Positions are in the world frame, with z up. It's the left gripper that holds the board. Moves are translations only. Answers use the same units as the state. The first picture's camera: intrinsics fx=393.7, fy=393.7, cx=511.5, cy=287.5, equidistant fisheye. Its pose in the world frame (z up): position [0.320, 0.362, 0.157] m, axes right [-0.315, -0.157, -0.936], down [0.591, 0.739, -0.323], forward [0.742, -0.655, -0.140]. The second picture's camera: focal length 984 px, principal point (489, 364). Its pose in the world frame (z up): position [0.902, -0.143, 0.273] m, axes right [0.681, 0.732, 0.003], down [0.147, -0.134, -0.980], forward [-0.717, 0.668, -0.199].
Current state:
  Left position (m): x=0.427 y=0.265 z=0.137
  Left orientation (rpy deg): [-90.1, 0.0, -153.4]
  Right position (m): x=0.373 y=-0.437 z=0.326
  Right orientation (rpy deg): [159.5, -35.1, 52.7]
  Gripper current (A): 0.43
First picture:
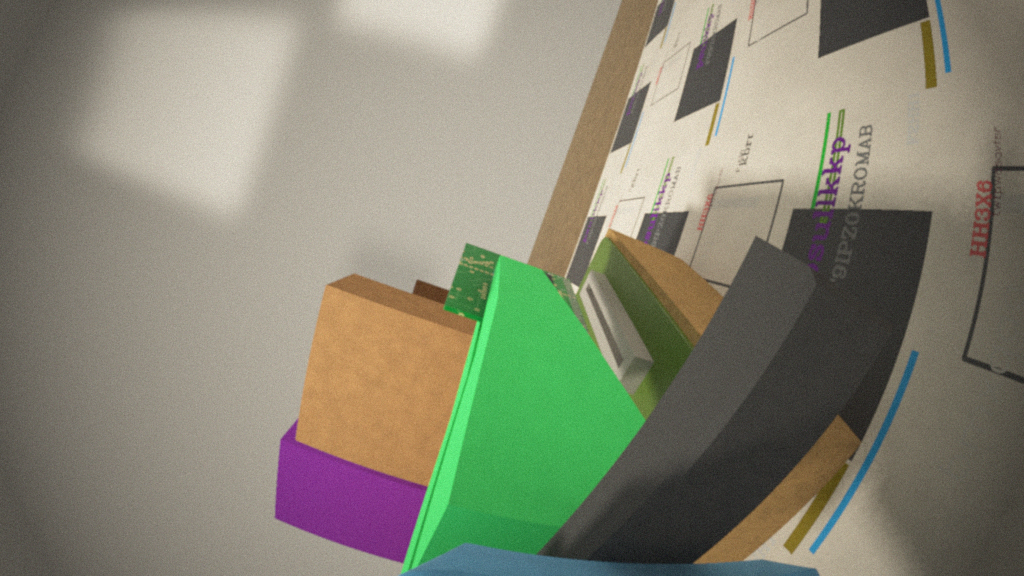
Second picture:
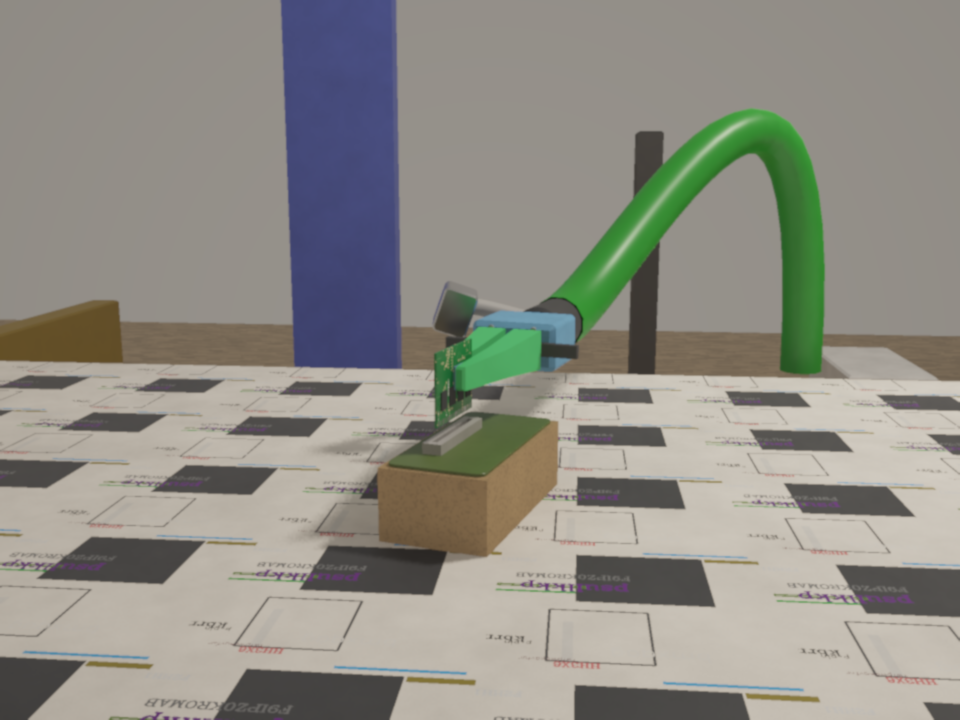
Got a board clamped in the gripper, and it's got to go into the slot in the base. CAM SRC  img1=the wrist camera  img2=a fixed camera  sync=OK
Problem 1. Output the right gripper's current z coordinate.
0.326 m
